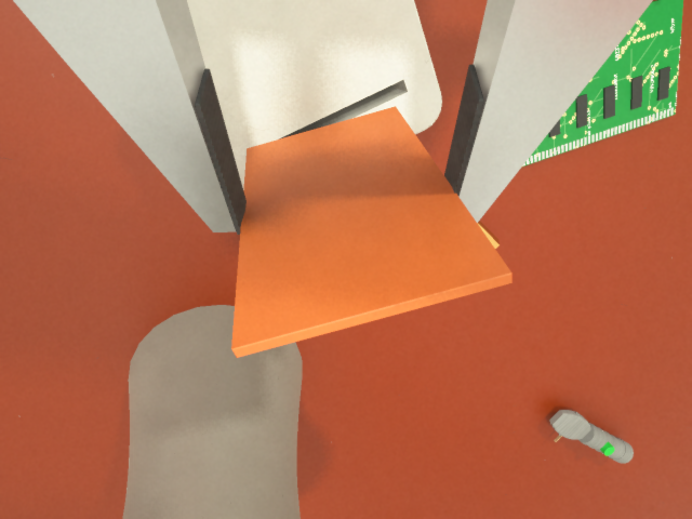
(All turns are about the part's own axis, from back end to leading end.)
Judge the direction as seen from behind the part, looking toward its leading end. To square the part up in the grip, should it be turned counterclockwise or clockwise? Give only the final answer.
Clockwise
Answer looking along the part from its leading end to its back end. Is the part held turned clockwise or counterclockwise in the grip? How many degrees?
Clockwise, 12°
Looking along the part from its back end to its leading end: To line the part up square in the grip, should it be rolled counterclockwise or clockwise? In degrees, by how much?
Clockwise, 12°
